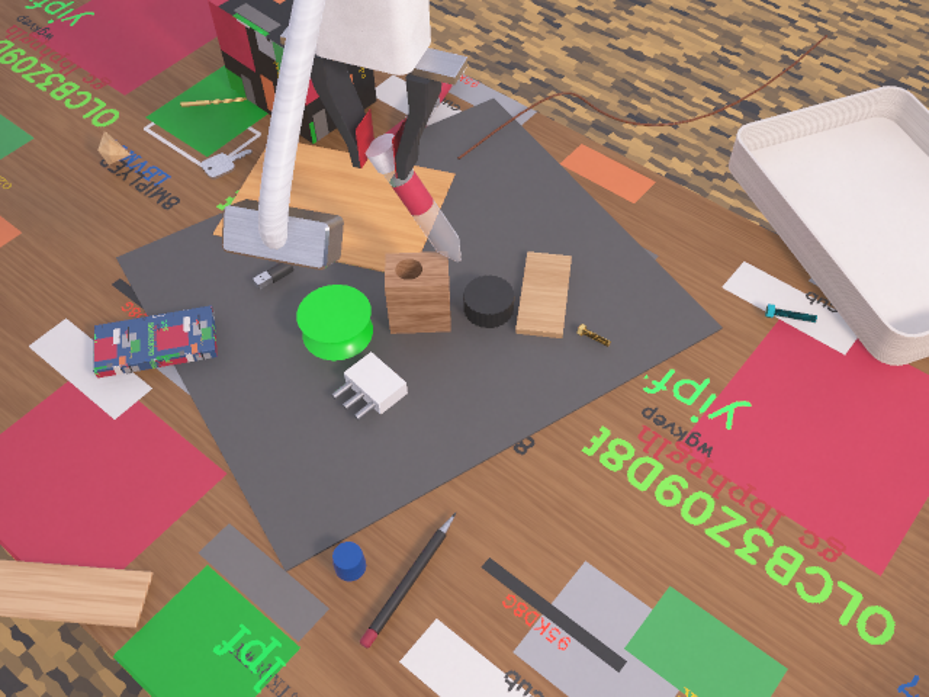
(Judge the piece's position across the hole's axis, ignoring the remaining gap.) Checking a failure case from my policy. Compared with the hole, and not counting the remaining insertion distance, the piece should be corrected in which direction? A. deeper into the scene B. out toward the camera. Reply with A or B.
B

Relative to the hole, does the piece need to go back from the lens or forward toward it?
Forward toward the lens, 3 mm.

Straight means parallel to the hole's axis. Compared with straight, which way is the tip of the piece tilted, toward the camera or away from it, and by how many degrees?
Toward the camera, 9°

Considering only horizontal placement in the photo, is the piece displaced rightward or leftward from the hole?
It's displaced rightward.

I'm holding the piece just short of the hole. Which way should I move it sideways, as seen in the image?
Left.

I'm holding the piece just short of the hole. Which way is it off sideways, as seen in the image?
Right.

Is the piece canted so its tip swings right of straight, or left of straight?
Right

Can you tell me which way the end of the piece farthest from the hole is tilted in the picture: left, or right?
Left

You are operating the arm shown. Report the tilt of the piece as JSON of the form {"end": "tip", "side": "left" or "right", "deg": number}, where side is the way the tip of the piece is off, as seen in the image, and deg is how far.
{"end": "tip", "side": "right", "deg": 26}
